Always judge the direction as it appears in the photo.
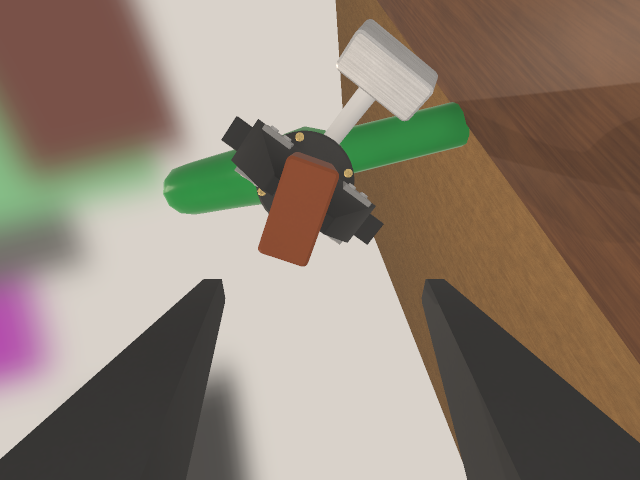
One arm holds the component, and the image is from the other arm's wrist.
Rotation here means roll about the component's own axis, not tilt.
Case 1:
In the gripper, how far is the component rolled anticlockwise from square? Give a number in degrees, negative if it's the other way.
16.7
